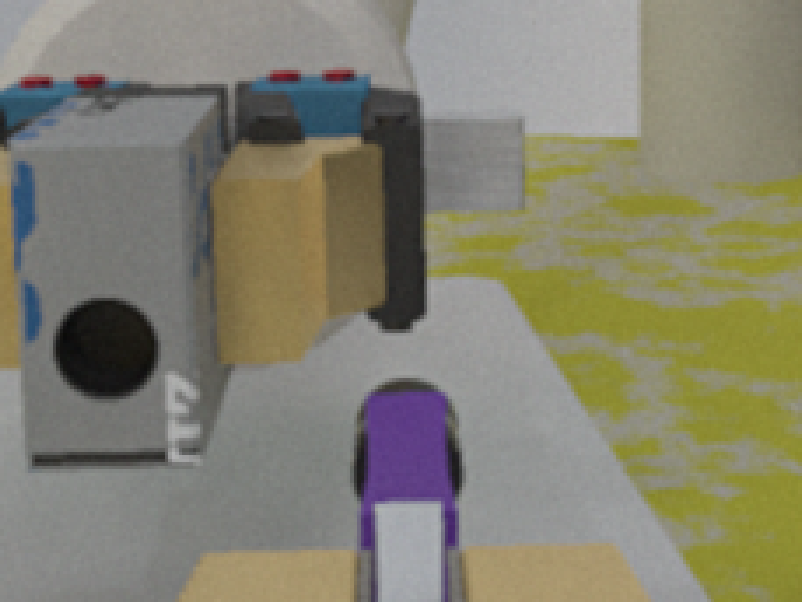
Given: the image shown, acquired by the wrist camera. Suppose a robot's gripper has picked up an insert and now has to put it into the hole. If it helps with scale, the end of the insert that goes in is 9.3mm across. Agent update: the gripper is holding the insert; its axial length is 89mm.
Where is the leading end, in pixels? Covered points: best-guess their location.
(406, 426)

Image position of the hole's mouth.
(105, 349)

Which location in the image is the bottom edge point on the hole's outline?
(107, 397)

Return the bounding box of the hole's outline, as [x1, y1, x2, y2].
[56, 301, 155, 396]

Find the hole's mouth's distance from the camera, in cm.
22.1 cm

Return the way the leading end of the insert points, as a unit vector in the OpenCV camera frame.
[-0.01, -0.17, 0.98]

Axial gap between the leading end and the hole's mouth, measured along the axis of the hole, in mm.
Can't tell exactly from nearly end-on: probably 24 to 47 mm. A look from the side would help.

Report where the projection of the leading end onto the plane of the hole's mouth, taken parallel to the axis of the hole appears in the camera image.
(405, 356)

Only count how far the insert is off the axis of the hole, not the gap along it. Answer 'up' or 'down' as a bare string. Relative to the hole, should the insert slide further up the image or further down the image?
up
